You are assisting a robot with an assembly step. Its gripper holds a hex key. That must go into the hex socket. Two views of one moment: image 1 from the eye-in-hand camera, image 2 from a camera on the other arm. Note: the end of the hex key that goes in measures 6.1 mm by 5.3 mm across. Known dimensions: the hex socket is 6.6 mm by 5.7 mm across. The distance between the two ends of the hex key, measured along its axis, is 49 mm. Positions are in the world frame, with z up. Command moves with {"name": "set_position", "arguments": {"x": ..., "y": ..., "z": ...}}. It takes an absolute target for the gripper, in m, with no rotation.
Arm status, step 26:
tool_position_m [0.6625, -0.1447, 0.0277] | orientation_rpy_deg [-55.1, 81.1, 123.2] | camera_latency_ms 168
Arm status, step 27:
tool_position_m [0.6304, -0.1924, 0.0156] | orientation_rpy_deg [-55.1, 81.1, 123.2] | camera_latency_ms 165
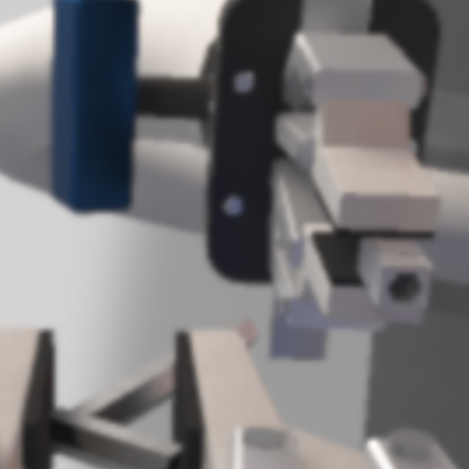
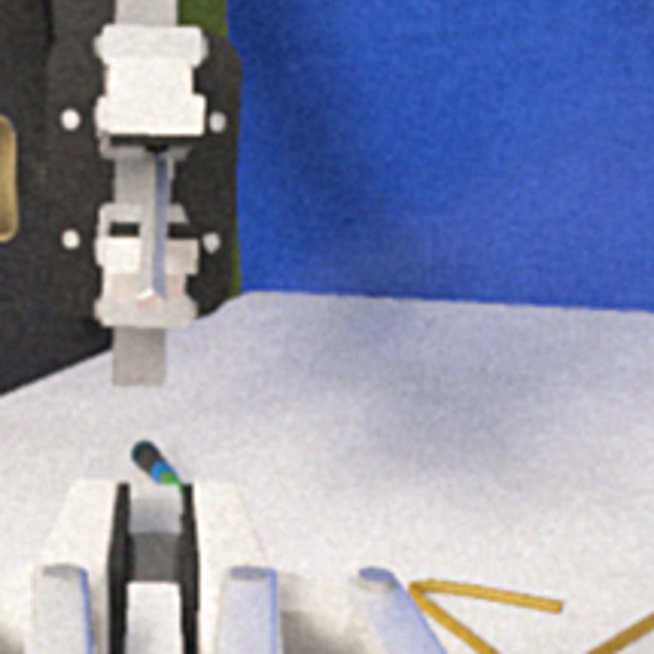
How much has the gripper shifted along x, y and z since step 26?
[-0.0321, -0.0477, -0.0121]

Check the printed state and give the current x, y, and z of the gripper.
[0.6304, -0.1924, 0.0156]
